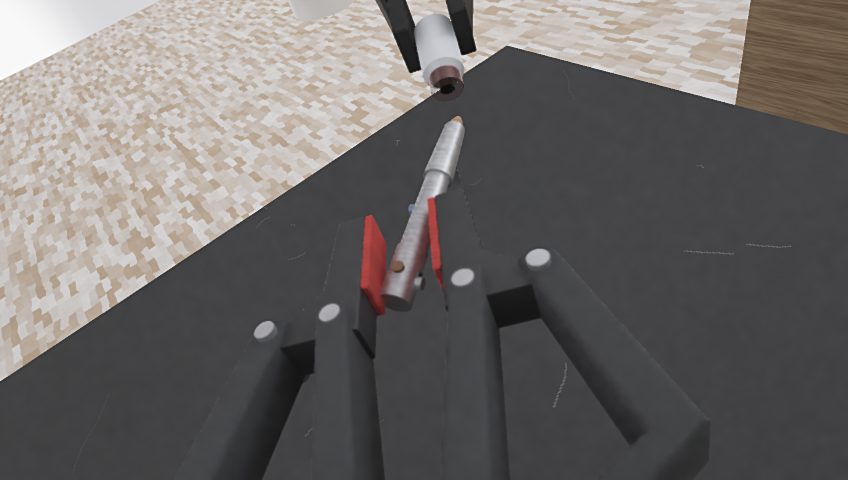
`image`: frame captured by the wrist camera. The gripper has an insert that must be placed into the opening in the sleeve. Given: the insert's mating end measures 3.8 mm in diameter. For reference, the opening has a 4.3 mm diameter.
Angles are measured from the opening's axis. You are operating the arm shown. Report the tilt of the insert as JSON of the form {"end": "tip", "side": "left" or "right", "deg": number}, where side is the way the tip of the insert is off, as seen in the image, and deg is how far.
{"end": "tip", "side": "right", "deg": 23.0}
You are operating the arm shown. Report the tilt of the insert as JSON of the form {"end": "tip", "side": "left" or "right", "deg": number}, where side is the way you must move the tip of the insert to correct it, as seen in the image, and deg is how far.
{"end": "tip", "side": "left", "deg": 23.0}
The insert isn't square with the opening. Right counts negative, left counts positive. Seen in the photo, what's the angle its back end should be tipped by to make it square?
-23.0°
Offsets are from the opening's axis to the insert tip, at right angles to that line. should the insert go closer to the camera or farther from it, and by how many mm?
farther from the camera, 6.2 mm
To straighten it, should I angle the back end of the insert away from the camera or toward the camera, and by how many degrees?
Away from the camera, 9.8 degrees
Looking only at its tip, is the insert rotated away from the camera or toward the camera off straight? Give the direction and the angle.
Away from the camera, 9.8°
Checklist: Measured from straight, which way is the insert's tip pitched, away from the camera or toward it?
The tip is pitched 9.8° away from the camera.
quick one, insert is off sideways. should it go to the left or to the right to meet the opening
to the left
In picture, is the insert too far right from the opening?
Yes
